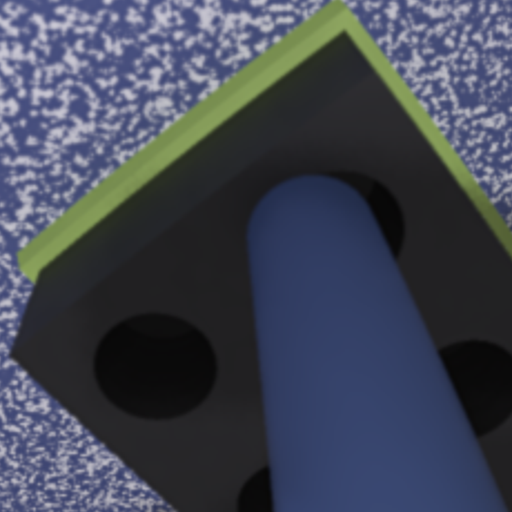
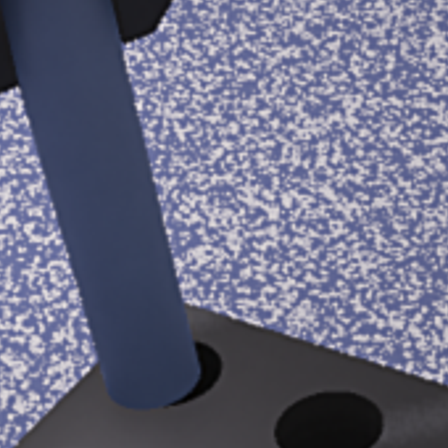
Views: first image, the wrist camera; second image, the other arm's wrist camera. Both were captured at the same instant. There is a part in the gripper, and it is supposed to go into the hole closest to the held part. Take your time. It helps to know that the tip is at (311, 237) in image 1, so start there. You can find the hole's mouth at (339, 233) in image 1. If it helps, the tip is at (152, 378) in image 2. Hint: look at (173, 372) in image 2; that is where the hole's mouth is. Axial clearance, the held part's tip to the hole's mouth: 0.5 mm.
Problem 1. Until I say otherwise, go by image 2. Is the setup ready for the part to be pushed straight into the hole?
Not yet. Swing the part's tail end 2 degrees nearer to the camera, pivoting on its tip. Shift the part 3.5 mm to the right and 0.5 mm further from the camera. Then slide it straight in.
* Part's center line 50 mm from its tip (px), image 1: (375, 472)
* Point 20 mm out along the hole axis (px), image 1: (363, 307)
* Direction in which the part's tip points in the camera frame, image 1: [-0.04, -0.48, 0.88]
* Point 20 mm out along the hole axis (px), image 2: (150, 282)
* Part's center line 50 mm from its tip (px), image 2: (85, 127)
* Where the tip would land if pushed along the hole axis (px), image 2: (153, 380)
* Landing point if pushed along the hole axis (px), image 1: (311, 235)
